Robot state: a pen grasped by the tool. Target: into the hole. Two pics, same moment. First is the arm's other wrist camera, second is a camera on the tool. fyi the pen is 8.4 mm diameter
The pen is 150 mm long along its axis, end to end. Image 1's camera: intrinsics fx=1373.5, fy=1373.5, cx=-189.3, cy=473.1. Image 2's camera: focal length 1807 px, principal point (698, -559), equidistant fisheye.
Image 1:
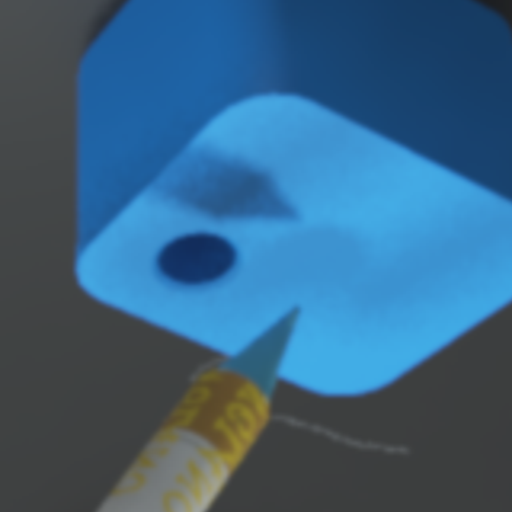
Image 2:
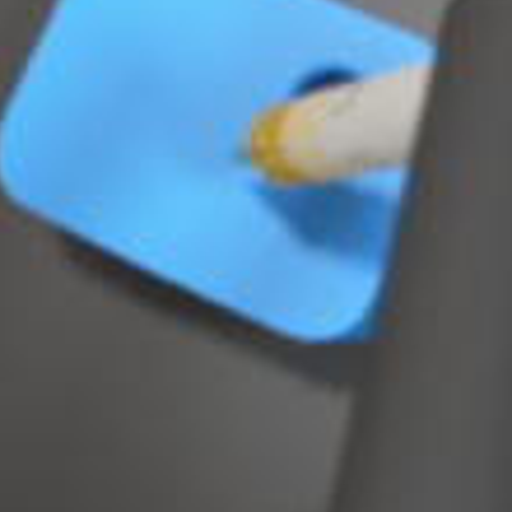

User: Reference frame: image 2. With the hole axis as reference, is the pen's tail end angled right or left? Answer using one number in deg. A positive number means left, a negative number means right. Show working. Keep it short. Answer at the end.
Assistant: Leading end at (233, 156)
30 mm back along its center line: (337, 133)
If it were straight, that would be at (167, 121)
The difference has a component of 161.1 px right
At about 10.63 px/mm, that's 161.1 / 10.63 = 15.2 mm
Its tail end leans asin(15.2 / 30) = 30° that way, so its leading end points left
So: -30
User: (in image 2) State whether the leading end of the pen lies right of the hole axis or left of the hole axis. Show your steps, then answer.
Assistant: Leading end at (233, 156), hole at (331, 109)
Gap along the axis ≈ 11.9 mm
Pushed straight in, it lands at (254, 167)
Its miss has a component of 74.4 px left
Scale that way ≈ 8.66 px/mm
Offset = 74.4 / 8.66 = 8.6 mm
So: left
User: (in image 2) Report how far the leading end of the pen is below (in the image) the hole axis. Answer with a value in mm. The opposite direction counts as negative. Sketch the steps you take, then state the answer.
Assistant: Leading end at (233, 156), hole at (331, 109)
Gap along the axis ≈ 11.9 mm
Pushed straight in, it lands at (254, 167)
Its miss has a component of 63.3 px down in the image
Scale that way ≈ 8.58 px/mm
Offset = 63.3 / 8.58 = 7.4 mm
So: 7.4
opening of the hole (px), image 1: (197, 263)
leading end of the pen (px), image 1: (297, 309)
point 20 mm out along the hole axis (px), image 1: (204, 395)
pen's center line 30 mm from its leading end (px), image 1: (169, 485)
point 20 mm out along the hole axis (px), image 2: (302, 84)
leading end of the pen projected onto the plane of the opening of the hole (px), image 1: (289, 231)
